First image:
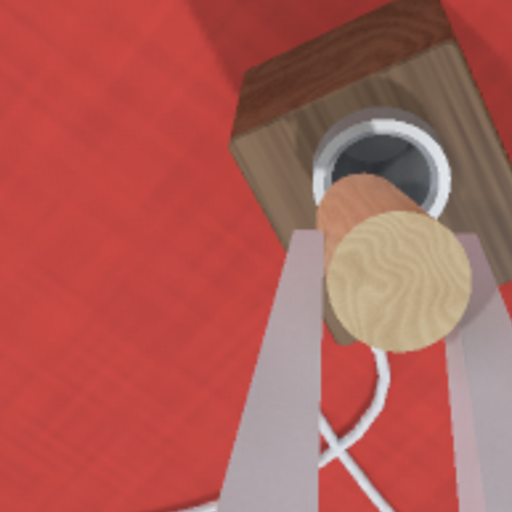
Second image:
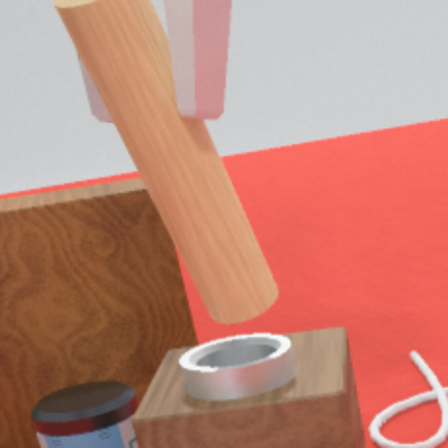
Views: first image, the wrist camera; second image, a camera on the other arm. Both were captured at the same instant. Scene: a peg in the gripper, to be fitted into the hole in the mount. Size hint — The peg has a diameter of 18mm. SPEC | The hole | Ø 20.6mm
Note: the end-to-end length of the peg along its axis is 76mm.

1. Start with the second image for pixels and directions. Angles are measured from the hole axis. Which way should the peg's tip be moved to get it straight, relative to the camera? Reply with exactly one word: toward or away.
toward
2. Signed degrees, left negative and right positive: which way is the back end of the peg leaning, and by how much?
-12°
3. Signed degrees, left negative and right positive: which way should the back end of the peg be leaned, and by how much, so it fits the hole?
+12°
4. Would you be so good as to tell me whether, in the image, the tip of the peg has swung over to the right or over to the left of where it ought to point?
It has swung 12° over to the right.
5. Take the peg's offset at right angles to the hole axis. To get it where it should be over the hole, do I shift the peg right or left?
left
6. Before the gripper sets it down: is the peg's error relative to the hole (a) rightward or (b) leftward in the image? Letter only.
a
